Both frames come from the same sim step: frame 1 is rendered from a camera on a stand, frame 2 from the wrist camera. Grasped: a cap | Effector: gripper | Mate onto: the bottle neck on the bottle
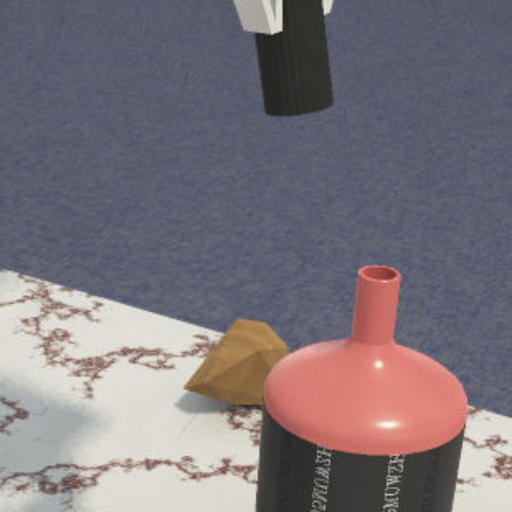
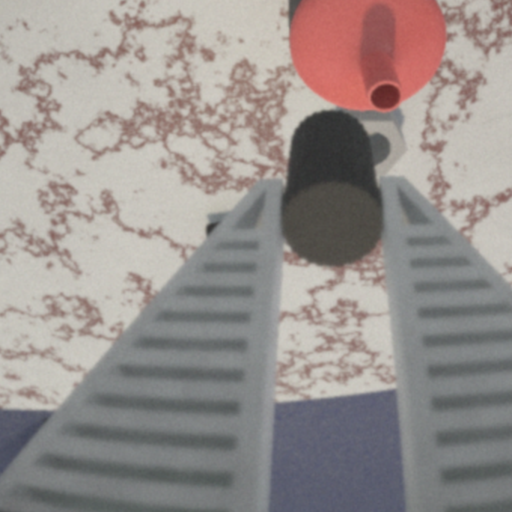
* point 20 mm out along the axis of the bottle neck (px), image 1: [387, 202]
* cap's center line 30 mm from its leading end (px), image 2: [332, 224]
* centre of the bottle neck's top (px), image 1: [379, 273]
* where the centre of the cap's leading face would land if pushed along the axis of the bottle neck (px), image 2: [318, 49]
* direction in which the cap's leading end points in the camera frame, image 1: [0.16, 0.90, 0.40]
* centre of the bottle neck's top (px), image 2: [385, 96]
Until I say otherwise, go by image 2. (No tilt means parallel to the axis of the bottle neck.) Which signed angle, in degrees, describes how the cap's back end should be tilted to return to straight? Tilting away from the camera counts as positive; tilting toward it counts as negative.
+11.9°
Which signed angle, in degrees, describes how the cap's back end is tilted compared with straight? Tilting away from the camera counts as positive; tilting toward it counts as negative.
-11.9°
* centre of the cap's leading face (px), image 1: [299, 107]
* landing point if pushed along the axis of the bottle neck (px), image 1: [285, 277]
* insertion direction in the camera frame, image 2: [-0.04, -0.66, 0.75]
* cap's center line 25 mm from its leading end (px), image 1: [286, 4]
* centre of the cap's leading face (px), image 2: [330, 146]
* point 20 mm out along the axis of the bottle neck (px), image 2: [396, 135]
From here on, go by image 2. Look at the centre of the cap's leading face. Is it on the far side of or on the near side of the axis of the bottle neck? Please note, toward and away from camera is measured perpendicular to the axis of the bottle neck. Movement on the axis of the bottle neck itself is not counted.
near side
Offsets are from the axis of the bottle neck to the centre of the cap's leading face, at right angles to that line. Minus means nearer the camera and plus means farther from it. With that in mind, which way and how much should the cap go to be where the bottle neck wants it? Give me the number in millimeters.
+20.5 mm
